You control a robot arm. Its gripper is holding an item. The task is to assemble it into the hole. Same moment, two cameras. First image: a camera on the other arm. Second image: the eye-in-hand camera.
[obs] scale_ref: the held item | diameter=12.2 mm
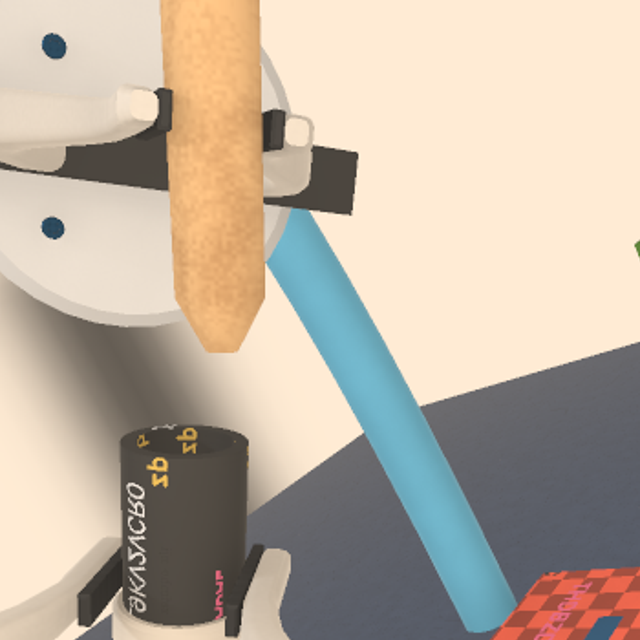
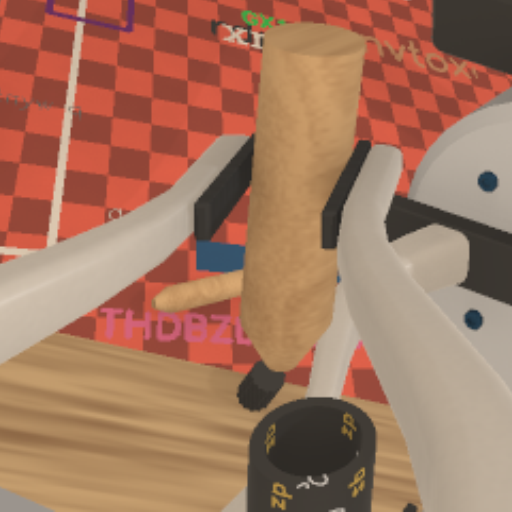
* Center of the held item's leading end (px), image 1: [222, 350]
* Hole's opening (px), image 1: [185, 440]
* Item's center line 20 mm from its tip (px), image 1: [217, 200]
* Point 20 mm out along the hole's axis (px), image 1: [186, 296]
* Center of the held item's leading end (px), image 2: [282, 360]
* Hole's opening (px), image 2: [314, 439]
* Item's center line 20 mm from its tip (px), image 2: [295, 232]
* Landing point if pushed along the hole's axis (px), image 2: [277, 438]
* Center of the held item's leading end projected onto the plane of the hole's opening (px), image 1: [220, 438]
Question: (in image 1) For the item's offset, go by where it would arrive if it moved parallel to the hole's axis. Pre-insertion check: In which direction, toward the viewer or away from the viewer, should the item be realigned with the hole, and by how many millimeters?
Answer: Toward the viewer, 1.4 mm
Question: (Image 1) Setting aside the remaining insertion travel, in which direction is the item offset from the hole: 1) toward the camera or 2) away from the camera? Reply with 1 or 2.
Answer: 2
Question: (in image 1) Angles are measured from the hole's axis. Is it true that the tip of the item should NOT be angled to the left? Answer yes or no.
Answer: no
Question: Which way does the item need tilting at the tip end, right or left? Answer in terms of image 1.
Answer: Left
